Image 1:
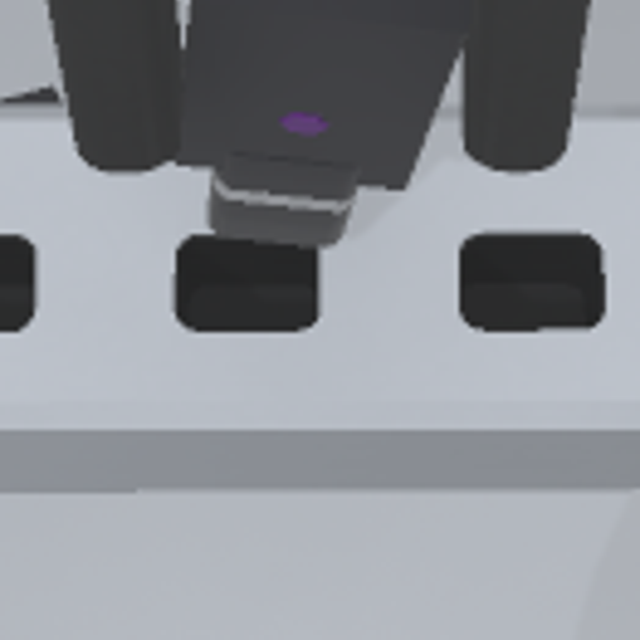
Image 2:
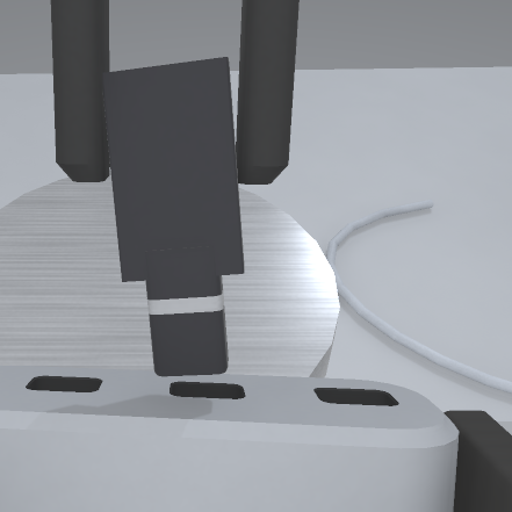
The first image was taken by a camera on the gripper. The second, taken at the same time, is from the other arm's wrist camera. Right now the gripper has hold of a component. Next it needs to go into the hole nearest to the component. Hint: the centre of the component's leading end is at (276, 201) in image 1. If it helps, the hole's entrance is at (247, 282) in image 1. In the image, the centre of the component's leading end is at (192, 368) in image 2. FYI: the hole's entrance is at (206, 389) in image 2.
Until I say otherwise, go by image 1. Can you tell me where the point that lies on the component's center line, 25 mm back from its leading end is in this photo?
(322, 23)

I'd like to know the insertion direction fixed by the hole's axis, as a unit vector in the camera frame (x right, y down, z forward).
[0.00, 0.31, 0.95]

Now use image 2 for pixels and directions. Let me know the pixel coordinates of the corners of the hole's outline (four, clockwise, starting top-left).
(172, 381), (240, 384), (244, 399), (170, 395)

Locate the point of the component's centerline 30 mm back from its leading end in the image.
(166, 77)

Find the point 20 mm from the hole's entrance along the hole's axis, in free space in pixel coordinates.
(212, 210)

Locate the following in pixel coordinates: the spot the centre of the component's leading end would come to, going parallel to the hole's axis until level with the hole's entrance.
(191, 399)

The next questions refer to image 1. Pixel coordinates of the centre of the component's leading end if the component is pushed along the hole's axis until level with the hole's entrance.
(278, 219)

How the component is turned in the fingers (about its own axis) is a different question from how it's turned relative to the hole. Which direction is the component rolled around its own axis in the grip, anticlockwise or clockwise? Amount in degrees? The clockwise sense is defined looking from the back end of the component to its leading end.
Clockwise, 5 deg

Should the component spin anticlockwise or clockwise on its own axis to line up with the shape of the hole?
Anticlockwise

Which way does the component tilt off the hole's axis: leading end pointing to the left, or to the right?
Left

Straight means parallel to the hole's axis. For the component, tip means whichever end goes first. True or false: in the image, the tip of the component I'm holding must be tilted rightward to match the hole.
True

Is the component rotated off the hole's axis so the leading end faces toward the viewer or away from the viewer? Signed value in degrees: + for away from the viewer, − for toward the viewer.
-1

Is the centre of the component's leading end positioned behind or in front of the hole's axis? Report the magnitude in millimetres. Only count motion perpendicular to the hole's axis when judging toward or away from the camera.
Behind, 3 mm

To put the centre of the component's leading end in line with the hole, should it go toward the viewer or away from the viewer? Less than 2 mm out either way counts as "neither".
Toward

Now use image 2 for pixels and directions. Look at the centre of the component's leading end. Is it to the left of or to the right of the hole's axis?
Left
